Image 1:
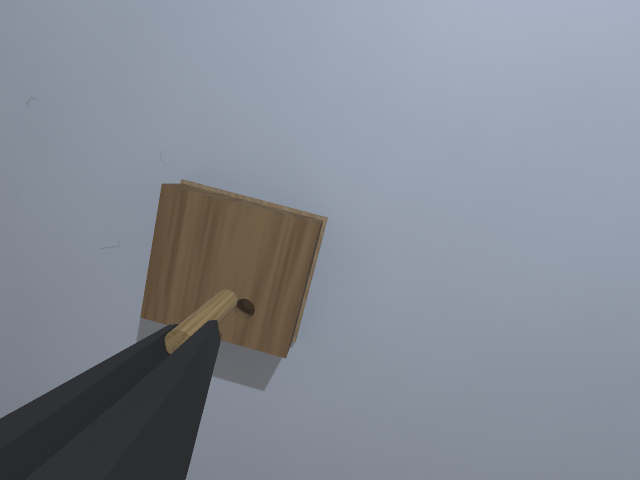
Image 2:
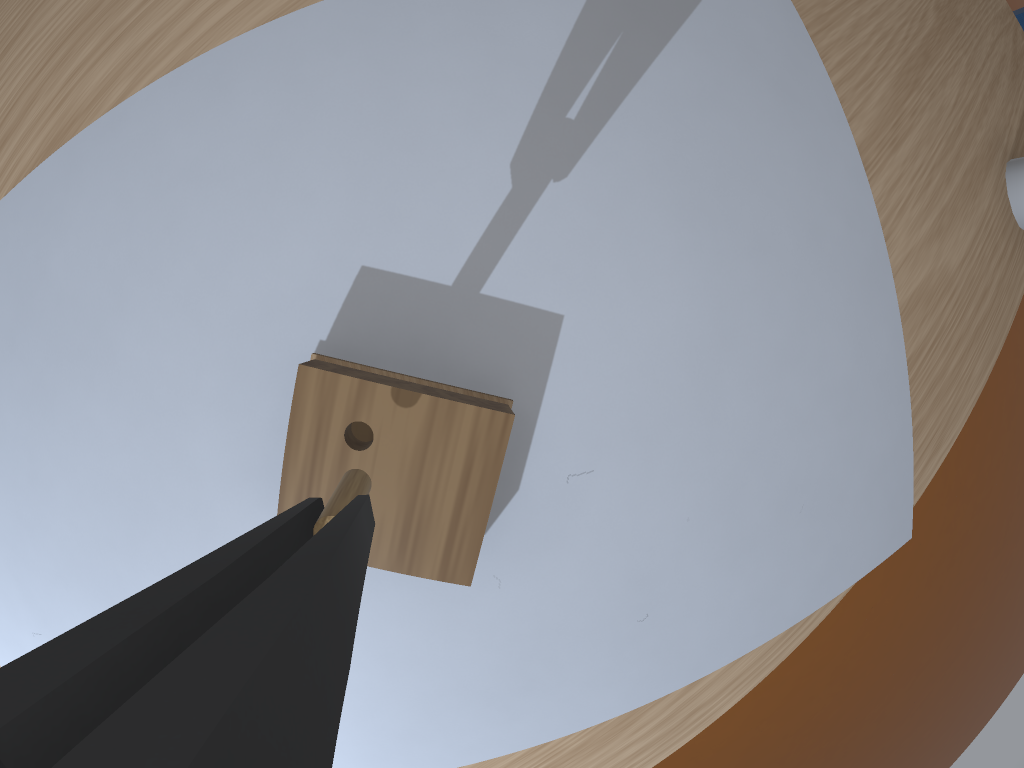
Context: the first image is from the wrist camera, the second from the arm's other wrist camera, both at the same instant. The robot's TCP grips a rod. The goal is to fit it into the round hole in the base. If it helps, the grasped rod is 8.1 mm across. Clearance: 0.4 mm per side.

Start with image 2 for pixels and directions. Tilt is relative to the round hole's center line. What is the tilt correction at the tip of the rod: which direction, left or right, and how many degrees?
Right, 2°

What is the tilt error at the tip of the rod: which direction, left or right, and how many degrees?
Left, 2°

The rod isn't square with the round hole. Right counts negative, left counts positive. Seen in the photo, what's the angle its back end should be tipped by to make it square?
2°

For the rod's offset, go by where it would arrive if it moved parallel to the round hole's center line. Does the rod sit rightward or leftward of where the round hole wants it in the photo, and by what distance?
Rightward, 1.4 mm

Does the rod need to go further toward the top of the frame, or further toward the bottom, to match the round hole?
Further toward the top
